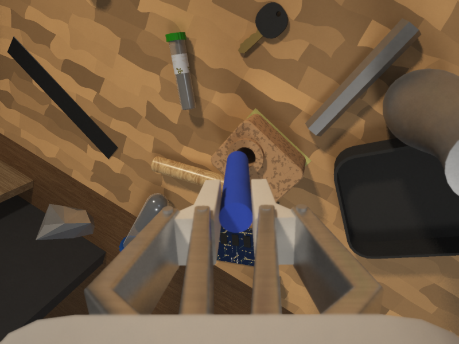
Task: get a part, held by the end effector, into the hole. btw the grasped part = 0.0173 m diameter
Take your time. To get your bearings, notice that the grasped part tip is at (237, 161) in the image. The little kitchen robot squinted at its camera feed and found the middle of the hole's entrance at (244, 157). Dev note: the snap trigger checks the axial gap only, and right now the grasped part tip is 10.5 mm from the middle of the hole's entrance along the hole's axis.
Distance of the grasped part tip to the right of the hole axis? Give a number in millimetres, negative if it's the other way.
-3.6

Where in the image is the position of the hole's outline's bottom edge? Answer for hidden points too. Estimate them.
(244, 168)

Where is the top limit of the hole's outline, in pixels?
(245, 147)

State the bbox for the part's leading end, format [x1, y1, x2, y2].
[226, 151, 248, 171]

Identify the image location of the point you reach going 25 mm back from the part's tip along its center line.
(237, 171)

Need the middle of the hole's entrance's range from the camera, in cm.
25.0 cm

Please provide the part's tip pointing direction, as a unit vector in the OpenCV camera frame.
[0.03, -0.33, 0.94]

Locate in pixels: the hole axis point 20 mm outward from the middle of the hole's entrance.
(238, 165)

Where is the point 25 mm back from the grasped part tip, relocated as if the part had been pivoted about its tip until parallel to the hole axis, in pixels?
(228, 171)

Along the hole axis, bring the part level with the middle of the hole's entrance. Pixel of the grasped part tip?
(240, 157)
